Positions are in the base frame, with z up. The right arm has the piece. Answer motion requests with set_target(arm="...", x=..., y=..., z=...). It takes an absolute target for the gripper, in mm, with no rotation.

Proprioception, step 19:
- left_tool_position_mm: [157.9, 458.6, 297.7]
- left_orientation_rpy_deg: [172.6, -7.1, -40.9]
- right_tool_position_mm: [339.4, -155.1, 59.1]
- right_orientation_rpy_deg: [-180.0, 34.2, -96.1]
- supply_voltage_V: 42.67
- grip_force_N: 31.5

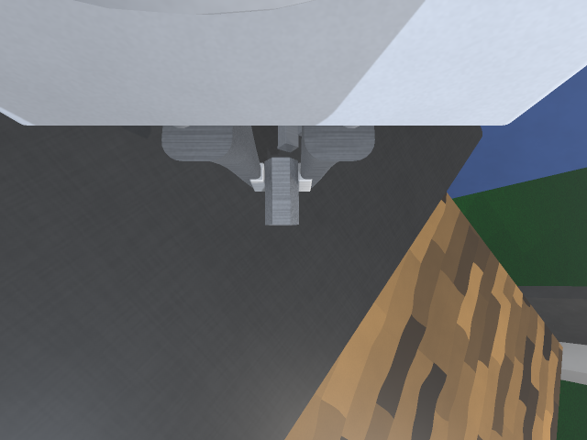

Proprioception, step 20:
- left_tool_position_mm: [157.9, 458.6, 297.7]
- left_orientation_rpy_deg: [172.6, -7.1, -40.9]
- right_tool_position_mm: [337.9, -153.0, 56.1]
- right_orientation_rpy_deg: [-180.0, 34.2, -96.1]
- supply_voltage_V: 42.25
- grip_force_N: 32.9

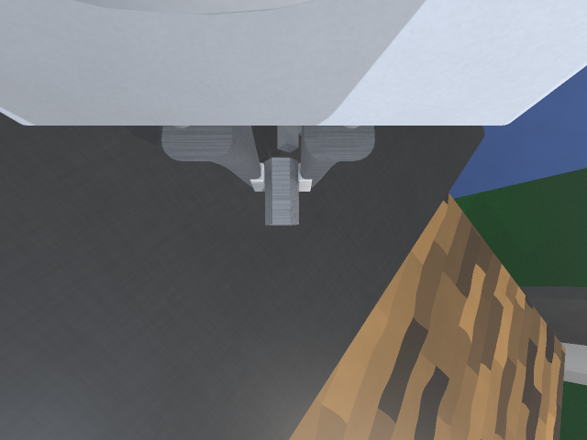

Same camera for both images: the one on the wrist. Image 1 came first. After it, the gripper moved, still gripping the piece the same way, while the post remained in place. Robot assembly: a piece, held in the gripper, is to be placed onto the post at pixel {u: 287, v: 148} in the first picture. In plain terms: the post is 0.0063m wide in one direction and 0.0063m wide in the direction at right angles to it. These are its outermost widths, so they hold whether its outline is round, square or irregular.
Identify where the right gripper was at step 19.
[339.4, -155.1, 59.1]

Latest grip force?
32.9 N

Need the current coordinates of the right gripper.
[337.9, -153.0, 56.1]
